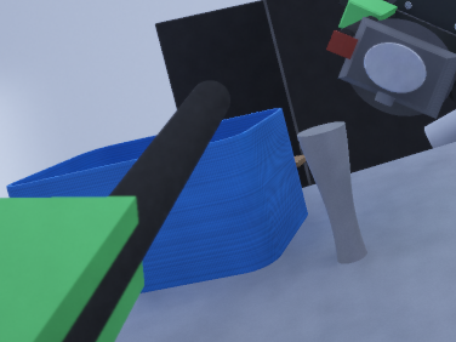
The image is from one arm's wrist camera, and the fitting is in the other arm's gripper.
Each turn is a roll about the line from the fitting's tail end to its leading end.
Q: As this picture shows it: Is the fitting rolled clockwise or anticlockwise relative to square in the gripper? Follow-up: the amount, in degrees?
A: 1° anticlockwise
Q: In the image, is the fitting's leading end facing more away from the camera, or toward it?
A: toward
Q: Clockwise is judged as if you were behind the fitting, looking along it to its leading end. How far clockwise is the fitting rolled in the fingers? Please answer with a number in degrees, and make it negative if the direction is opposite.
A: 1
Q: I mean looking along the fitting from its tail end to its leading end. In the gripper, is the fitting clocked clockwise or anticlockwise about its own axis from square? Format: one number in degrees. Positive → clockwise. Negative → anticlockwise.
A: 1
